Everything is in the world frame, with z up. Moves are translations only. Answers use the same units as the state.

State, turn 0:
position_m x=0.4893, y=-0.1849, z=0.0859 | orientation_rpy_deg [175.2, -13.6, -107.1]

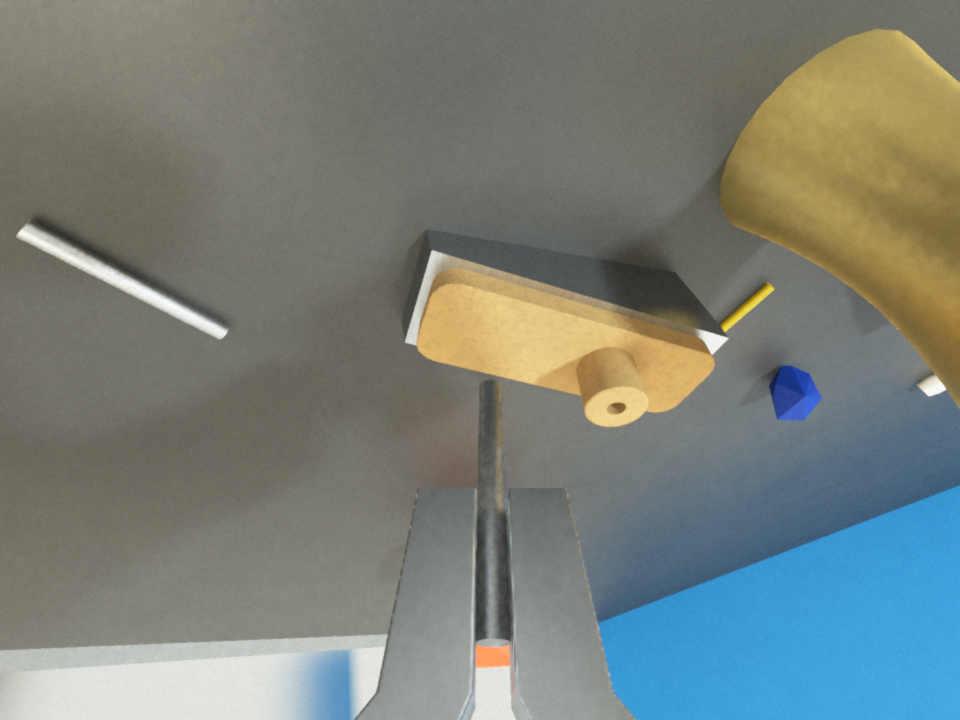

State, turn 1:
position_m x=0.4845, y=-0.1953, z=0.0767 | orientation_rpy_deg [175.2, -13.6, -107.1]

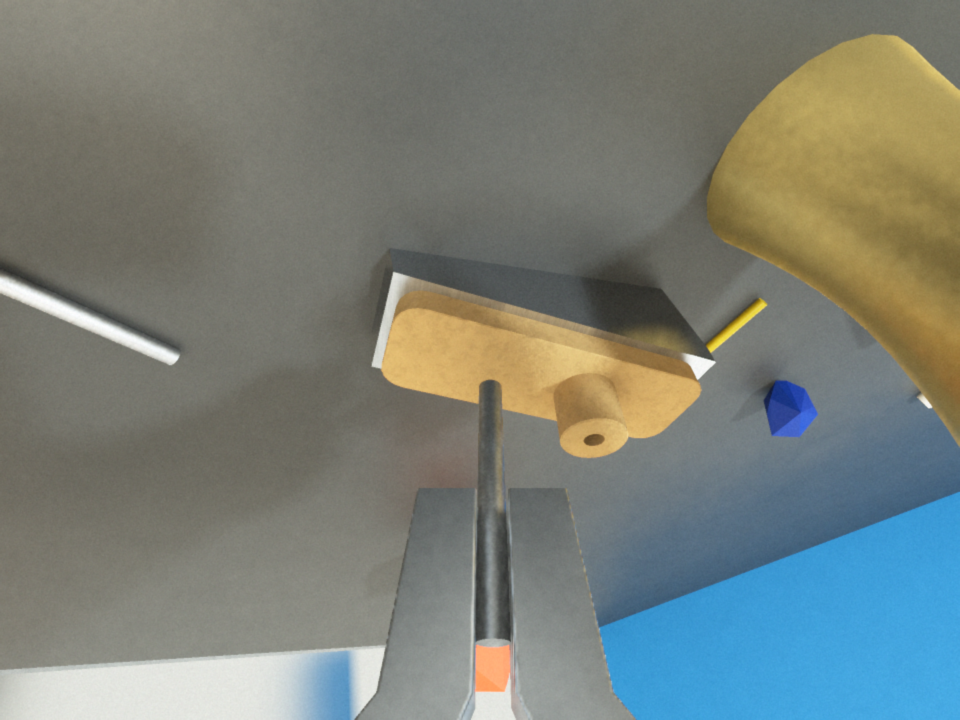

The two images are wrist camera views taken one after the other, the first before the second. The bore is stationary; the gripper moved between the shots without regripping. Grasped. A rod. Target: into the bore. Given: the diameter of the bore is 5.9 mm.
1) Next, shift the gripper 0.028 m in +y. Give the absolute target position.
x=0.4845, y=-0.1673, z=0.0767
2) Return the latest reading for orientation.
[175.2, -13.6, -107.1]
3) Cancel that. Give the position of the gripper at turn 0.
x=0.4893, y=-0.1849, z=0.0859
